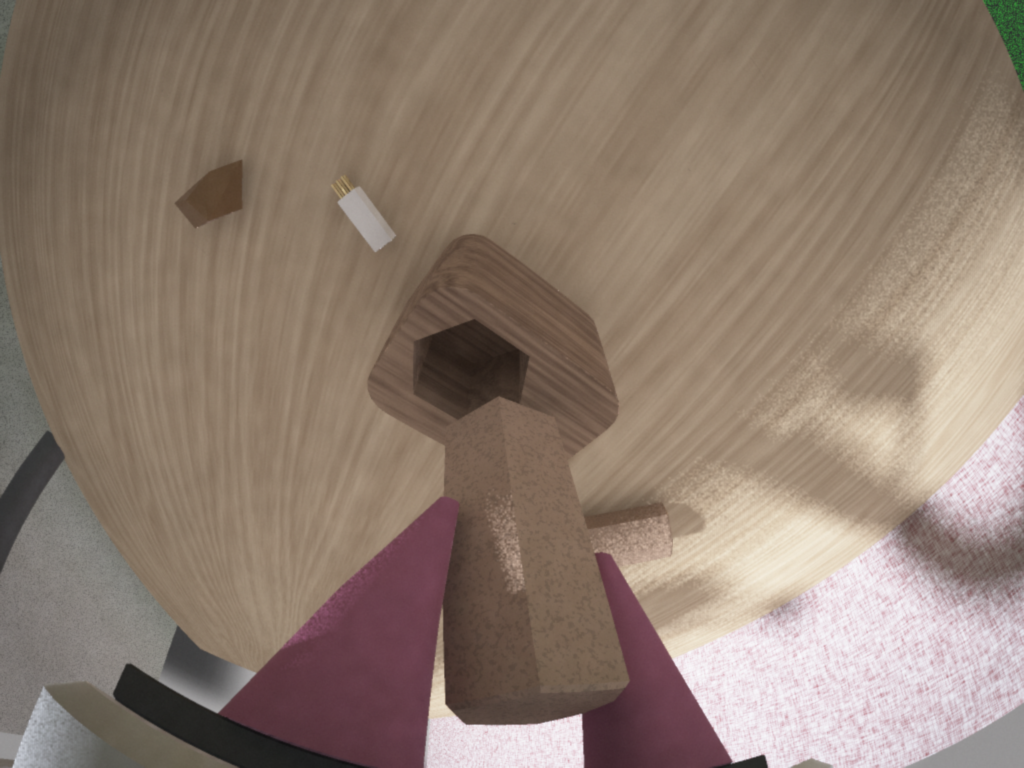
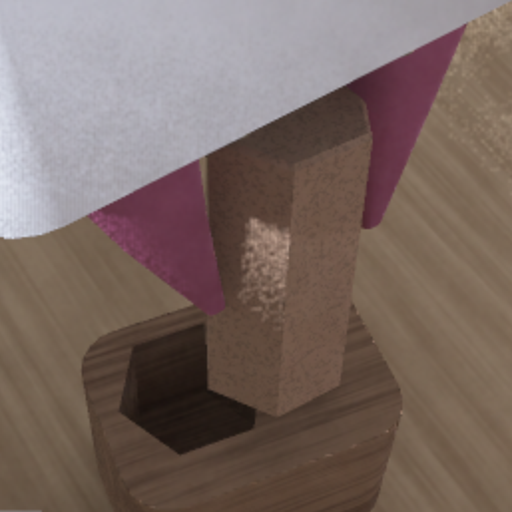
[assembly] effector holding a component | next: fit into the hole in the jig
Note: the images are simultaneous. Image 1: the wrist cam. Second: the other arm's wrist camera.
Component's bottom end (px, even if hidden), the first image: (501, 443)
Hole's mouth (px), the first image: (468, 376)
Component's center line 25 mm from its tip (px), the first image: (509, 505)
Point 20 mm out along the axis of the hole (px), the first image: (460, 420)
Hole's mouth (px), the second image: (192, 386)
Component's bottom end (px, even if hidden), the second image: (271, 360)
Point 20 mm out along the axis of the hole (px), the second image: (191, 344)
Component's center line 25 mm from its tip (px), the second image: (275, 291)
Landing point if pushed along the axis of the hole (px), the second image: (269, 384)
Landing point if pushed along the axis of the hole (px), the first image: (503, 417)
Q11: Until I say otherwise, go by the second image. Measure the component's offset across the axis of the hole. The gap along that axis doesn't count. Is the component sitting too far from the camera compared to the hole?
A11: Yes
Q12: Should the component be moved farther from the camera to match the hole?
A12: No
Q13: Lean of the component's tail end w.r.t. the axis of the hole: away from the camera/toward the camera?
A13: Away
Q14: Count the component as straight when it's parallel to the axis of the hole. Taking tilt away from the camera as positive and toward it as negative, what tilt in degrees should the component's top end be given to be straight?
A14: -7.9°
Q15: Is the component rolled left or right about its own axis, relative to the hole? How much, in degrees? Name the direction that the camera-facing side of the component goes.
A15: Right, 10.2 degrees
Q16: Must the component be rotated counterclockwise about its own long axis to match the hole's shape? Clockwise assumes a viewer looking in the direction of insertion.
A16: No
